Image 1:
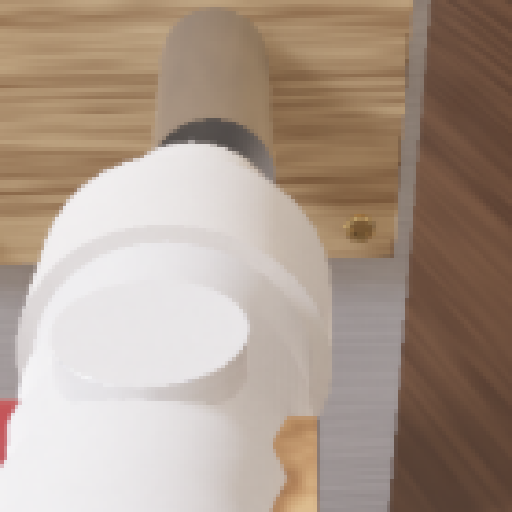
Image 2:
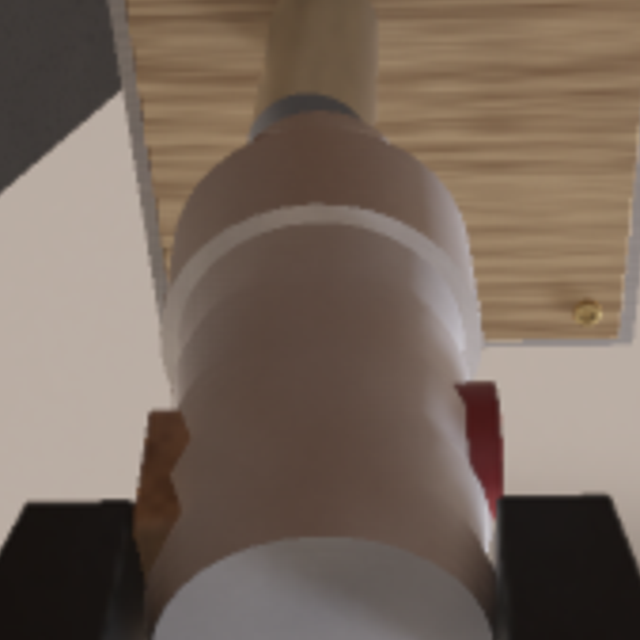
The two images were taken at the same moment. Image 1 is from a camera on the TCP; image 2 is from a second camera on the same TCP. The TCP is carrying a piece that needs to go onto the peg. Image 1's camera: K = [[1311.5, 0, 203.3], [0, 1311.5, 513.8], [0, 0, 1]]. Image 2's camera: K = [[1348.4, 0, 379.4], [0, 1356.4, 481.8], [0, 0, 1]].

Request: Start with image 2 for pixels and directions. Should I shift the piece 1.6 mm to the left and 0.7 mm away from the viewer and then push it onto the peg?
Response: Not yet. Tilt the piece's back end 3° to the left, pivoting on its leading end. Then make that move, and guide it straight on.
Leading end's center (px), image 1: (195, 222)
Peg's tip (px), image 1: (211, 178)
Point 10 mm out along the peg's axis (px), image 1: (210, 219)
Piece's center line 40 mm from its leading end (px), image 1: (163, 435)
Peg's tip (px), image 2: (310, 154)
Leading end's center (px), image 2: (321, 192)
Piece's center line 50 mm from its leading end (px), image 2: (322, 496)
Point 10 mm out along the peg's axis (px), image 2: (305, 196)
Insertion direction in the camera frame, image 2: [0.02, -0.65, 0.76]
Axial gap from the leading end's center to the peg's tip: 9.9 mm
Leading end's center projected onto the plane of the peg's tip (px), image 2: (325, 150)
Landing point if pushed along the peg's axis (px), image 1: (197, 182)
